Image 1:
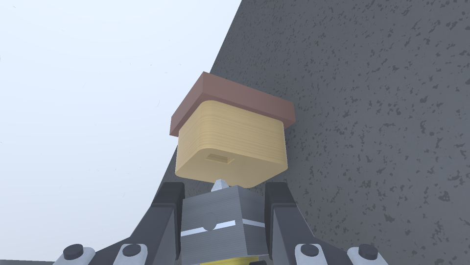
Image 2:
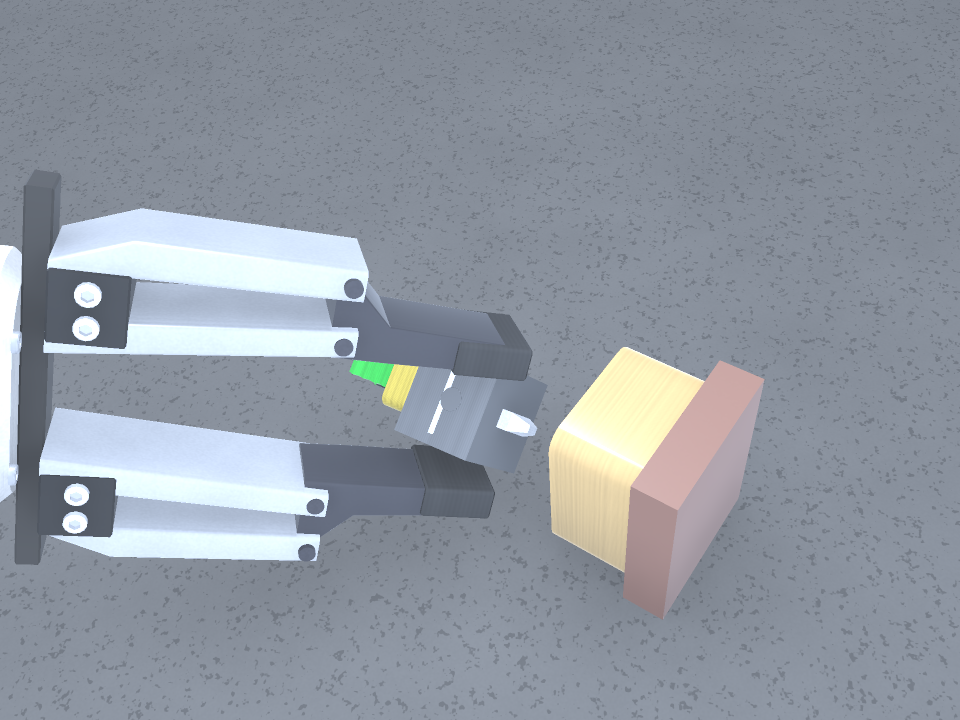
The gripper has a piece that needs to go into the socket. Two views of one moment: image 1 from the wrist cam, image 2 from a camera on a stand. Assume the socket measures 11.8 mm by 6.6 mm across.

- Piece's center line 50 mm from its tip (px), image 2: (391, 374)
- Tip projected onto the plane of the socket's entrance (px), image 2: (566, 447)
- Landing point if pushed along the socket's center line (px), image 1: (221, 158)
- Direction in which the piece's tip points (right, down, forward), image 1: [-0.13, -0.89, 0.43]
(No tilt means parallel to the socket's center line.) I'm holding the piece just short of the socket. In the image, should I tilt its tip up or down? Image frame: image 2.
Down
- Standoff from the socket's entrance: 10.5 mm
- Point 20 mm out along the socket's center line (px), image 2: (504, 412)
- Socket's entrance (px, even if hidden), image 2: (568, 444)
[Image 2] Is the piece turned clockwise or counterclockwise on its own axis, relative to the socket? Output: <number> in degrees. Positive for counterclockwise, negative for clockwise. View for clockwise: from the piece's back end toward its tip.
-35
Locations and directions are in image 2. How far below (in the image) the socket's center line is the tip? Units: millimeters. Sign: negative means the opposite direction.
1.0
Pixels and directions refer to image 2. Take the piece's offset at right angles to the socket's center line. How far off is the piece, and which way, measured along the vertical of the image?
1.0 mm toward the bottom
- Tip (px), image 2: (532, 430)
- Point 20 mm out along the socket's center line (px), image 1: (218, 202)
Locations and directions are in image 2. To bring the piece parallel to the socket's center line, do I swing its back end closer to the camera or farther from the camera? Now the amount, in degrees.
Closer, 7°
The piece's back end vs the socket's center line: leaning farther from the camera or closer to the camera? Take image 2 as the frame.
Farther
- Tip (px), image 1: (220, 180)
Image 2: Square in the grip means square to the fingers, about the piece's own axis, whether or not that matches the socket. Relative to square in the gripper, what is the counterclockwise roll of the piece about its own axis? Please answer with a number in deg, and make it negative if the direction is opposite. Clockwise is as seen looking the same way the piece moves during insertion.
26
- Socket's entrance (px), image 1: (219, 159)
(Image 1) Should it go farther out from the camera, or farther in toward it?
Farther out from the camera, 0.7 mm.
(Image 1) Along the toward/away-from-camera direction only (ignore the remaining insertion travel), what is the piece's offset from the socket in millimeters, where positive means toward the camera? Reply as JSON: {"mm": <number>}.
{"mm": 0.7}
